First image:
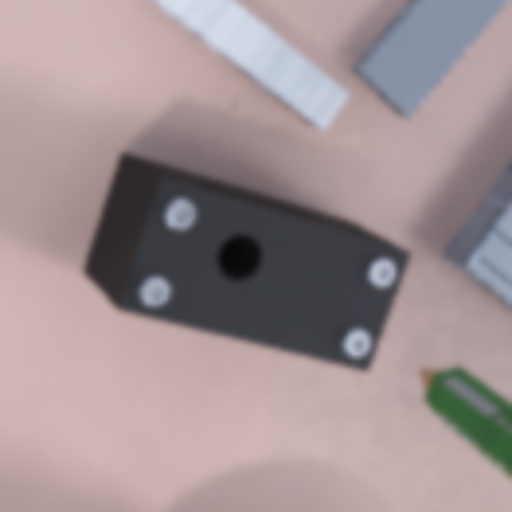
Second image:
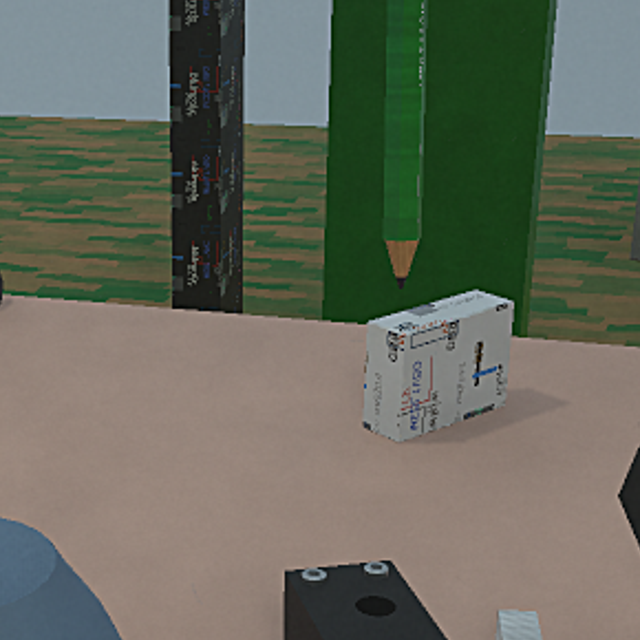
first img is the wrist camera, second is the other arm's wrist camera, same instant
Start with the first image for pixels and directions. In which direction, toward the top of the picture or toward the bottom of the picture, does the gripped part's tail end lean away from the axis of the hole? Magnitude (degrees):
up, 3 deg
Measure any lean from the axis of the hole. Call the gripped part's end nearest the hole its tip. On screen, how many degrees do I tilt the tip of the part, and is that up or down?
3°, up
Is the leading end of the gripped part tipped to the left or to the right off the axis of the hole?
right
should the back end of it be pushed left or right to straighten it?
right
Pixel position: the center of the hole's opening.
(240, 257)
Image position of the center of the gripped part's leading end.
(423, 372)
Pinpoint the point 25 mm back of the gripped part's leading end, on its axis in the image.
(492, 425)
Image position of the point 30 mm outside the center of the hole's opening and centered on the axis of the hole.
(296, 297)
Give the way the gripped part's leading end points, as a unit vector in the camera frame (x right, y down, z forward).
[-0.40, -0.35, 0.85]
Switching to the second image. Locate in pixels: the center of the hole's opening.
(375, 606)
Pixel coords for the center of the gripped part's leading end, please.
(400, 288)
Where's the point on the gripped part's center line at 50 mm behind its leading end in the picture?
(406, 37)
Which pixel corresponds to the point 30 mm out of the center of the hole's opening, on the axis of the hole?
(381, 487)
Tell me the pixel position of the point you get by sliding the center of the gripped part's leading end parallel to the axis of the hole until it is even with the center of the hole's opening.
(383, 608)
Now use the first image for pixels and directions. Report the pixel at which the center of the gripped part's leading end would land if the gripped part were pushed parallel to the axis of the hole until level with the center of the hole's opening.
(248, 251)
